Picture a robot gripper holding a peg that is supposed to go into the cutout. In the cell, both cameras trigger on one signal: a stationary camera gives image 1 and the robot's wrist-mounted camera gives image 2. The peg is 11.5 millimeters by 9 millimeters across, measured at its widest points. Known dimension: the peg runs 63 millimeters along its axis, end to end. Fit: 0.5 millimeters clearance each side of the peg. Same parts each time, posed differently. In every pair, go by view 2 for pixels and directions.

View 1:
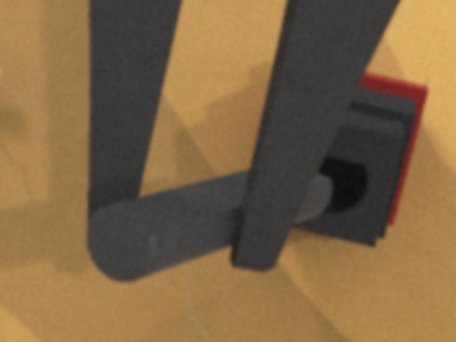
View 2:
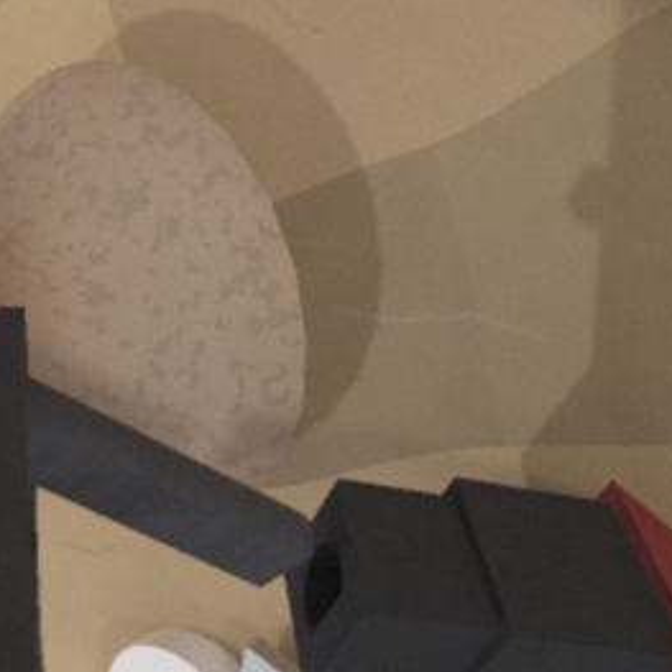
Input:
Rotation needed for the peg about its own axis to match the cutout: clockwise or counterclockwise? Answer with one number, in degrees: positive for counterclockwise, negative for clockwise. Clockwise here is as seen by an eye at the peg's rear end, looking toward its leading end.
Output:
4

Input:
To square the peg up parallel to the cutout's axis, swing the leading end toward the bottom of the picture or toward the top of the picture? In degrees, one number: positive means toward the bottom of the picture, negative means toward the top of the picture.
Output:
-14

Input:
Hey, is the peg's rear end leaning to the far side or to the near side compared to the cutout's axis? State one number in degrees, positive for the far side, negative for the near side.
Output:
-15

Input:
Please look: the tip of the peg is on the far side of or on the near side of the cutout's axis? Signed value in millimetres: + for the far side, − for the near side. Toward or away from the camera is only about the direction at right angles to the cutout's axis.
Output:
-3
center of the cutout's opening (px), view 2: (320, 586)
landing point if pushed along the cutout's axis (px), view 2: (332, 560)
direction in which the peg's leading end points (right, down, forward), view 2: [0.81, 0.46, 0.37]
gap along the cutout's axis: 7 mm

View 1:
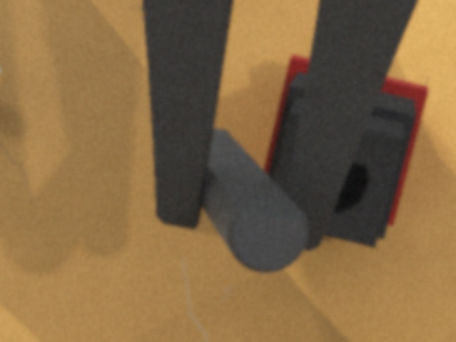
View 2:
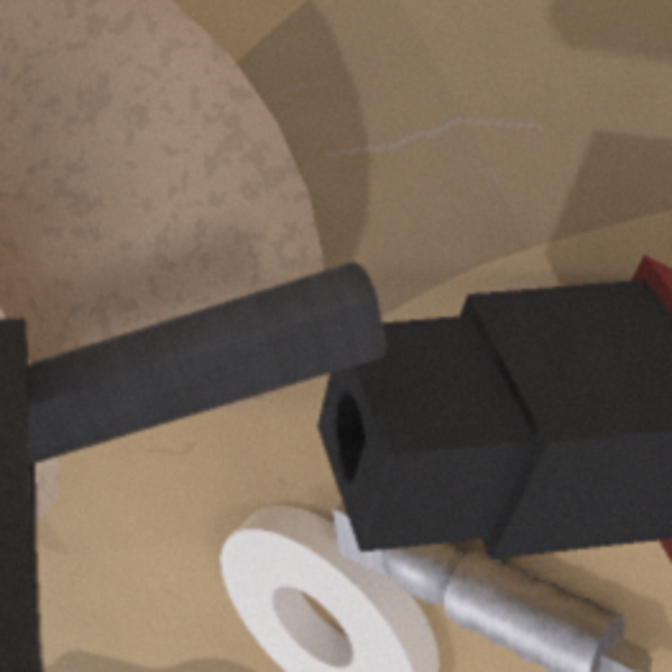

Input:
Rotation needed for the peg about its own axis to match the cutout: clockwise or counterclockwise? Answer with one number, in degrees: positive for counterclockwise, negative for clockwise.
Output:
-4

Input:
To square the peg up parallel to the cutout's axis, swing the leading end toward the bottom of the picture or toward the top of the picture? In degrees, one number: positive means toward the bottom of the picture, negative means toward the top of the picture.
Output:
12

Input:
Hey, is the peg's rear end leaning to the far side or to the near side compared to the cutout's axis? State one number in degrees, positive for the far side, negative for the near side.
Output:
13

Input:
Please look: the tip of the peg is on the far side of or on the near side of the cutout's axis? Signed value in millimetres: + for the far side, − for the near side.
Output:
-20
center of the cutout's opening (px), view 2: (348, 439)
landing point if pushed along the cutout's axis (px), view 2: (389, 306)
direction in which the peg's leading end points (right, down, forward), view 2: [0.95, -0.30, -0.09]
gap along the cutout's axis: 2 mm

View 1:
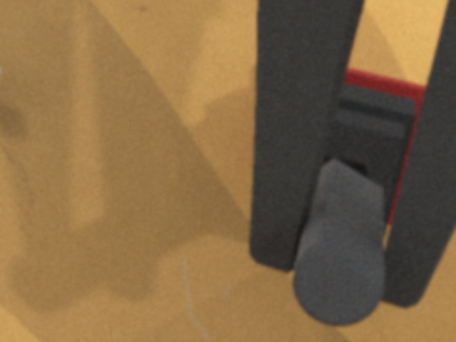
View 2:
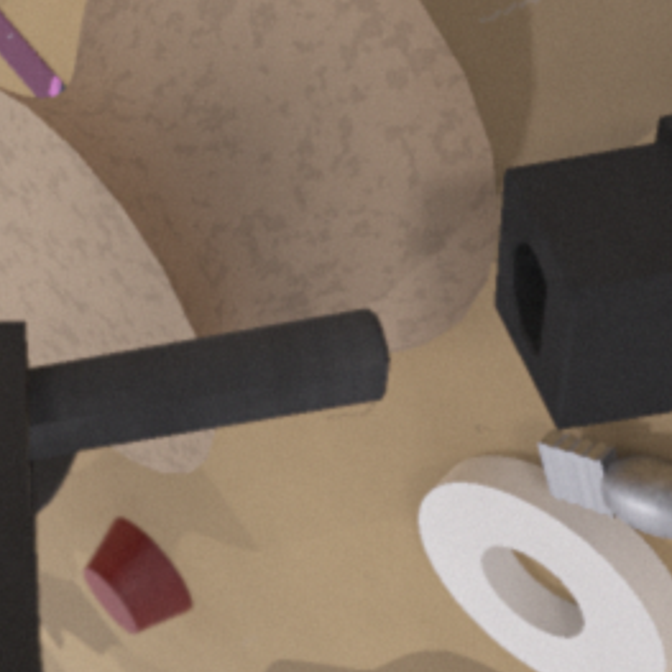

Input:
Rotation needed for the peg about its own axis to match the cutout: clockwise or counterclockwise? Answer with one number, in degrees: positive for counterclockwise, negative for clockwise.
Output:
18

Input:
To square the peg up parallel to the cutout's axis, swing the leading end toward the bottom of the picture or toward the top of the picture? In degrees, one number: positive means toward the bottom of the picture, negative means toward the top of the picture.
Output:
1

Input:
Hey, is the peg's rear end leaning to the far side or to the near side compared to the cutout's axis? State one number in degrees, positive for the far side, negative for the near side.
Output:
1

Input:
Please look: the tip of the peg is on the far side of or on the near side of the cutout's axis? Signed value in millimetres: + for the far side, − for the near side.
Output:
0
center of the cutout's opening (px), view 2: (529, 298)
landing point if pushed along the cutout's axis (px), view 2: (534, 331)
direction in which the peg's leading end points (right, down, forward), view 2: [0.98, -0.18, -0.08]
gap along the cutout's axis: 17 mm

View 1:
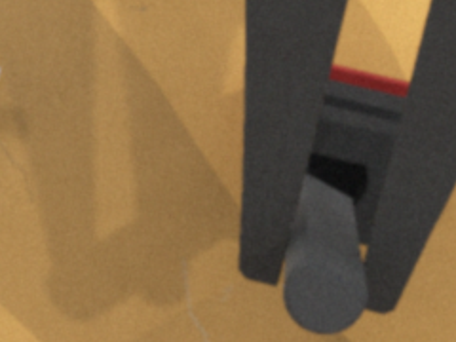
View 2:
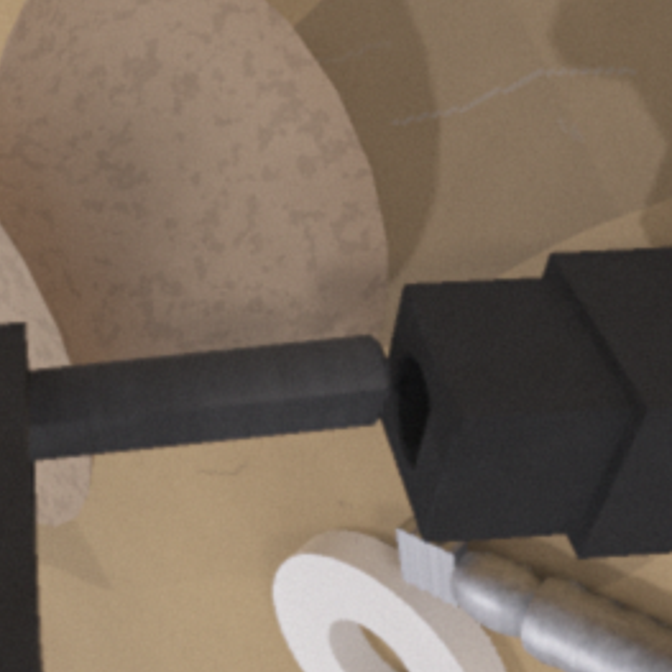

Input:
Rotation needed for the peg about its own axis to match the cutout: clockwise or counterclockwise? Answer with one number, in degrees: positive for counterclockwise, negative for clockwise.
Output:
16

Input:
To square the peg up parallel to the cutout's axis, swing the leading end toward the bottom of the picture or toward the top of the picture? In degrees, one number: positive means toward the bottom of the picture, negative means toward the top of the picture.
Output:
3

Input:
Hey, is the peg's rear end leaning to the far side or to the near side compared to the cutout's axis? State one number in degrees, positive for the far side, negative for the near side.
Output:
3

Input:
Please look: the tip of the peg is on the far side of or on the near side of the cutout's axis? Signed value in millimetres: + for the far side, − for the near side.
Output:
2
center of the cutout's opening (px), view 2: (411, 412)
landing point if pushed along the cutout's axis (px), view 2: (404, 380)
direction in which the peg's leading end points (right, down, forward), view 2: [0.99, -0.10, 0.01]
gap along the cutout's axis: 3 mm

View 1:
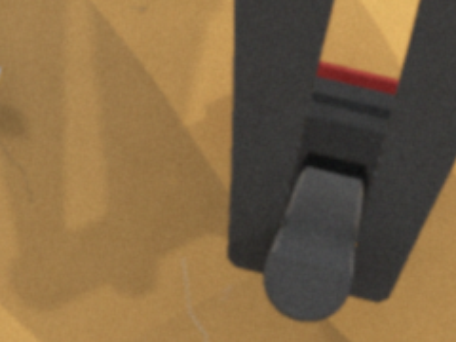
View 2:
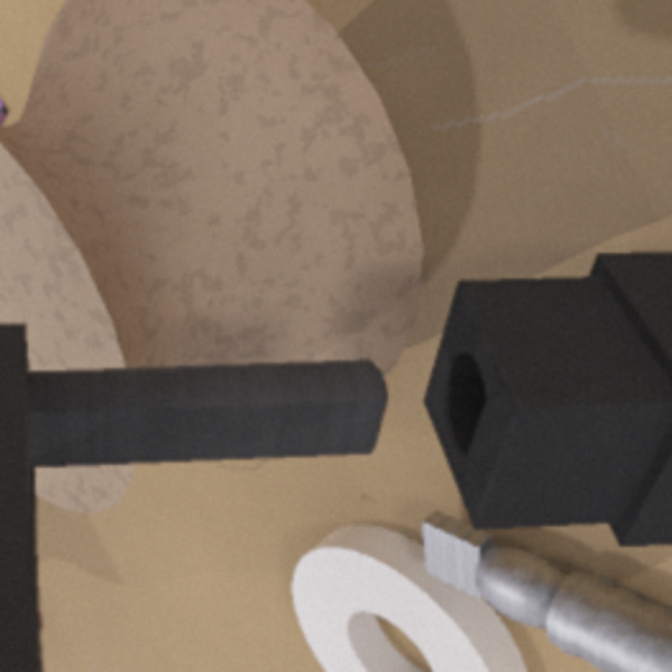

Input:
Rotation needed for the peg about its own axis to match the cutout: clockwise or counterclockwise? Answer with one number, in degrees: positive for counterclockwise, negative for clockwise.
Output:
0

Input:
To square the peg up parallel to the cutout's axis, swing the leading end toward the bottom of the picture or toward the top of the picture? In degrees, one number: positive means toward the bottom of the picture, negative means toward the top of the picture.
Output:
0

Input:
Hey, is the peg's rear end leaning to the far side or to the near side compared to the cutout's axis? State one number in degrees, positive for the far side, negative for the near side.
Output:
0

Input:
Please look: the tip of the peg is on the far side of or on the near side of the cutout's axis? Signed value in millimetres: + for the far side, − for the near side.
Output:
0
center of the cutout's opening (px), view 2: (464, 403)
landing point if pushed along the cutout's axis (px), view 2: (464, 403)
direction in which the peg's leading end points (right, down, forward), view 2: [1.00, -0.03, 0.06]
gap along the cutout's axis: 11 mm
